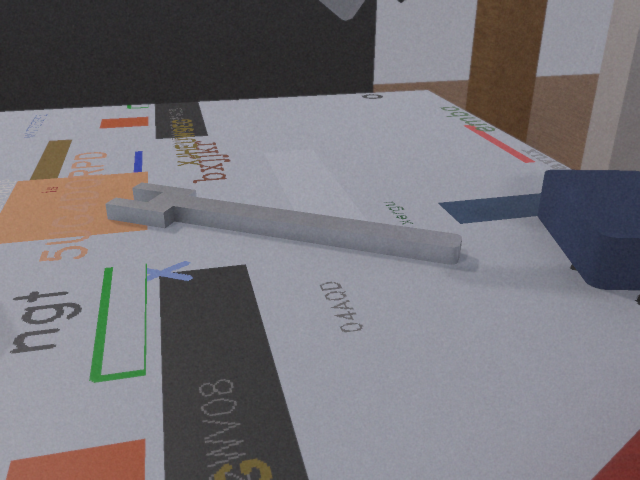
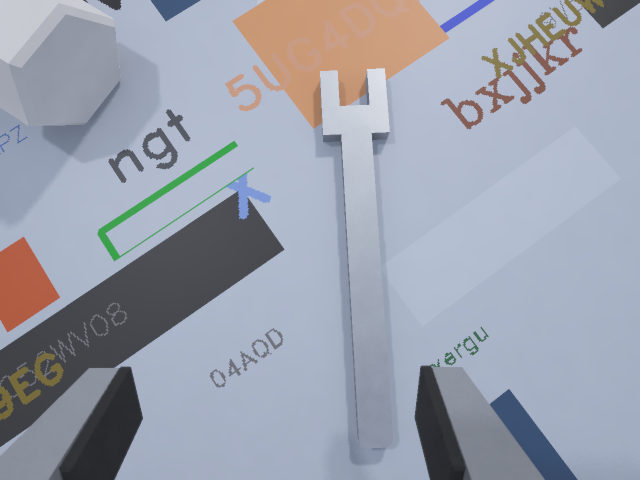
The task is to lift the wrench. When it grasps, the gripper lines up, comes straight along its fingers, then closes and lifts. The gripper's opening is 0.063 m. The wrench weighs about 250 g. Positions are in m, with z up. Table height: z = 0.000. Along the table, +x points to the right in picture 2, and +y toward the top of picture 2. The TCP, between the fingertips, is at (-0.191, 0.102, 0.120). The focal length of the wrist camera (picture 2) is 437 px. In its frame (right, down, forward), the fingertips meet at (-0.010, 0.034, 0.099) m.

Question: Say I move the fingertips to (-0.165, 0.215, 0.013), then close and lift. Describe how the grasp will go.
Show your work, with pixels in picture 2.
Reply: Open fingertips: (290, 126) and (413, 125)
Their height above the table: 0.013 m
Way in: clear.
The fingers overlap it by 0.001 m from their tips.
They meet a corner or a slope.
That's too steep for friction to hold.
Answer: It slips out as the fingers close.

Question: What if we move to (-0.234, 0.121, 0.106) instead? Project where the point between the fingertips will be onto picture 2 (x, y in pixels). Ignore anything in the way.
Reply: (123, 306)

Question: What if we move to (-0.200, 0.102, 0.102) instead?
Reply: (250, 381)

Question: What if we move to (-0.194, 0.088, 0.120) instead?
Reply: (261, 456)

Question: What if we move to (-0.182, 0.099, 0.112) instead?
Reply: (316, 397)

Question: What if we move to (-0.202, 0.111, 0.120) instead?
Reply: (231, 349)

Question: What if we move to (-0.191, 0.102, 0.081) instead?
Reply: (289, 371)

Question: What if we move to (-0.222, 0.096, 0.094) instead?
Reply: (175, 397)
